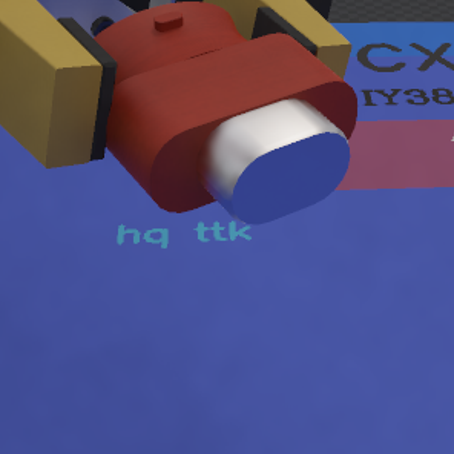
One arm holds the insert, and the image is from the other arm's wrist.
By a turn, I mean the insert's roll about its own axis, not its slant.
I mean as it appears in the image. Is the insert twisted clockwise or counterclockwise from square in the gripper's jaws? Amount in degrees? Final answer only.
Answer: 13 degrees counterclockwise
